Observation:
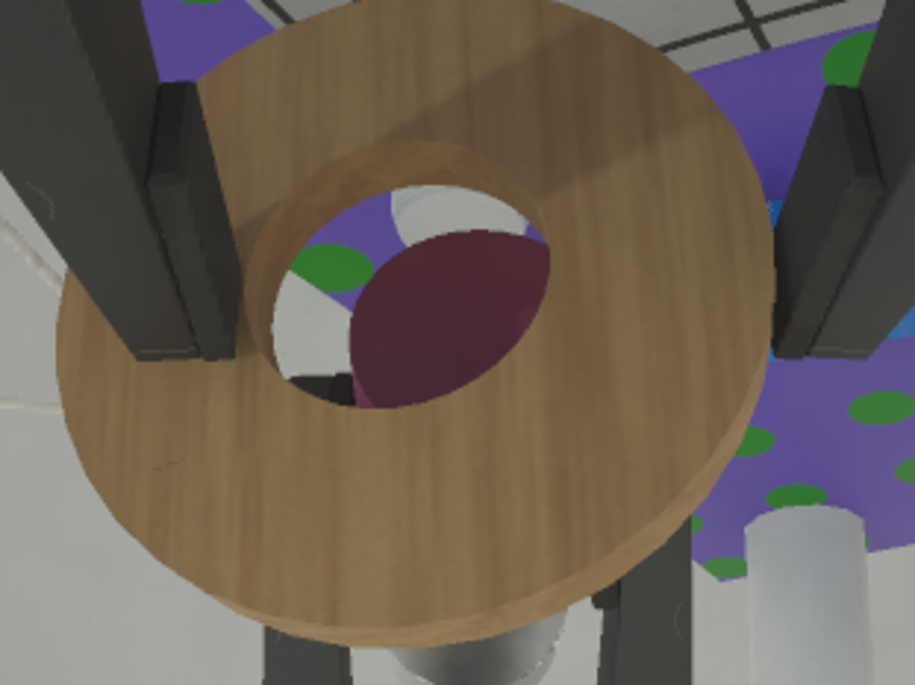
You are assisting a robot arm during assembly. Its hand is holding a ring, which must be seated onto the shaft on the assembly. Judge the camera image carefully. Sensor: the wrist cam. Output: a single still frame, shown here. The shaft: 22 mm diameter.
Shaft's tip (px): (482, 335)
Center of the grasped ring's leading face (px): (414, 307)
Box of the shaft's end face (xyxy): [349, 230, 615, 452]
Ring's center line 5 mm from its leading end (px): (398, 277)
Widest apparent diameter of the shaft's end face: 267 px
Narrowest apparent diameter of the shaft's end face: 222 px
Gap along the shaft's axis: 6 mm
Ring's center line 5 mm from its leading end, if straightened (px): (412, 271)
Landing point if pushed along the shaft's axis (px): (415, 348)
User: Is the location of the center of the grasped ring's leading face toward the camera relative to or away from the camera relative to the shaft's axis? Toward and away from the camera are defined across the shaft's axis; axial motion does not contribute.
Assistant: Toward
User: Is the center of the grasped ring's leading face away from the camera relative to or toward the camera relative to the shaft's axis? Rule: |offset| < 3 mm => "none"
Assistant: none
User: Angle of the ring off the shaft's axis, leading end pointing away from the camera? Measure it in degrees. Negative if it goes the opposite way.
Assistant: 5
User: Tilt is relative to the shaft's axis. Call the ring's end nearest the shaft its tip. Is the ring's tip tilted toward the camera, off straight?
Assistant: No.
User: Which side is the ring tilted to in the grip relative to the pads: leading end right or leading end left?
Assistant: Right
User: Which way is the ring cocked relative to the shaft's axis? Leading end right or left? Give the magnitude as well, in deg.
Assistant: Right, 12 degrees
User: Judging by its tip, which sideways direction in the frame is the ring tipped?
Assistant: Right
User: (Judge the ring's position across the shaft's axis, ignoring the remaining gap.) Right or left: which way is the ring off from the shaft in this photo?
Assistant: It's off to the left.
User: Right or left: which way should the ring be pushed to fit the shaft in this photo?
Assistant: It should be pushed to the right.
